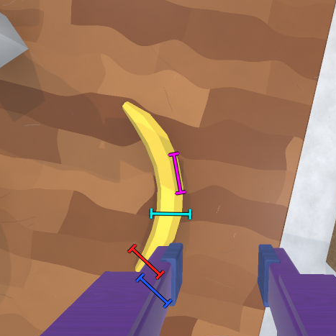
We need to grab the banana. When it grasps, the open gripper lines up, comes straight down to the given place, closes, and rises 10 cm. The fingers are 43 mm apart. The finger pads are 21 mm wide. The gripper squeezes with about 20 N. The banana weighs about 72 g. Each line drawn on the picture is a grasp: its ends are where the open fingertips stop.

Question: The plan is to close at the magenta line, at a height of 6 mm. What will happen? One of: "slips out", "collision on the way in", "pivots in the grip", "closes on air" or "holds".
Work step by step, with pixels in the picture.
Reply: Open fingertips: (173, 154) and (180, 192)
Way in: a finger hits the banana at (174, 196).
Answer: collision on the way in
